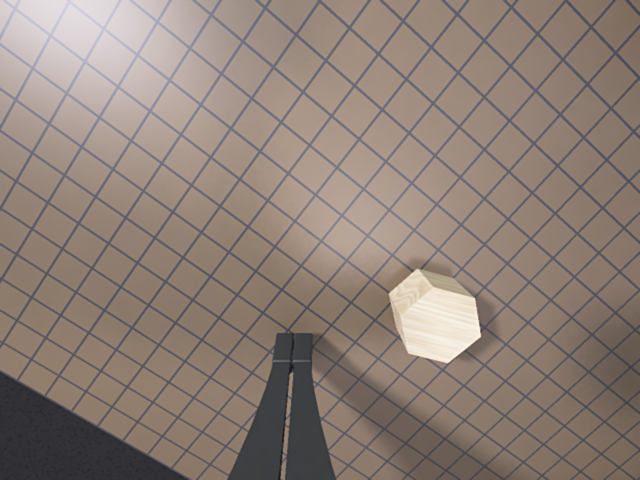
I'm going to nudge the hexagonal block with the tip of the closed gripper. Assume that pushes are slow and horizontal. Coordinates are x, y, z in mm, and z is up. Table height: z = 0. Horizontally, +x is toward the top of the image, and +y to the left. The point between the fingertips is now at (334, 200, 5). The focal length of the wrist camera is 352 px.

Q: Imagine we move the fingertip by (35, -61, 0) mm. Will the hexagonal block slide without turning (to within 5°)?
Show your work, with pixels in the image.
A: The push goes from (294, 338) to (422, 271).
In the image, it goes mostly right.
The center of mass is at (431, 313). Projected to the push's height, it's at (427, 307).
The push's line passes above the center of mass.
Pushing right, above the center of mass, turns it clockwise.
Answer: No
